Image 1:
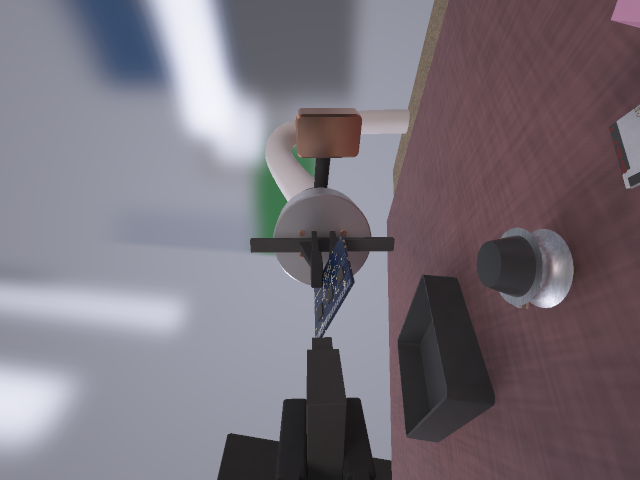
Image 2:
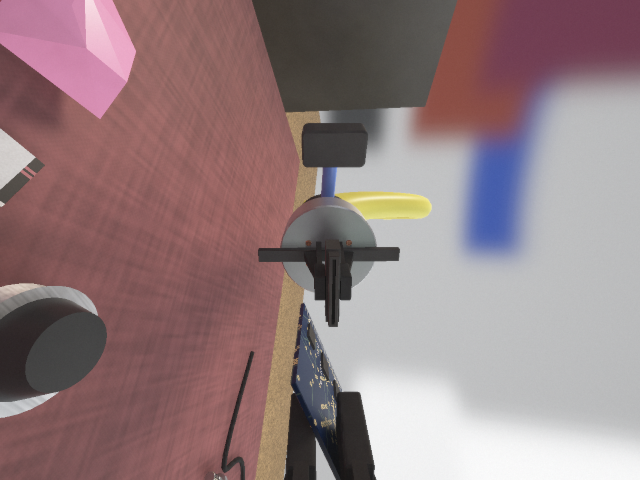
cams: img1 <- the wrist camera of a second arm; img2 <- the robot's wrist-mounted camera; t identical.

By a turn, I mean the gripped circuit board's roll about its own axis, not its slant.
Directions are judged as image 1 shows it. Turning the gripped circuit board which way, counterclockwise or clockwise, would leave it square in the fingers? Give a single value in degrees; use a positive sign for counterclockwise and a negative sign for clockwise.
21
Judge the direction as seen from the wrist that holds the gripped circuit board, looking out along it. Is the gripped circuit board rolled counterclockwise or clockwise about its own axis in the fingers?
Counterclockwise
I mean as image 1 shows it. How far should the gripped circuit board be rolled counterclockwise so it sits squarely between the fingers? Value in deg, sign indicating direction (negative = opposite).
21
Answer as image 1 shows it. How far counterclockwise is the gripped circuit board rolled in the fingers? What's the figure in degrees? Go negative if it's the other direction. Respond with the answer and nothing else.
-21
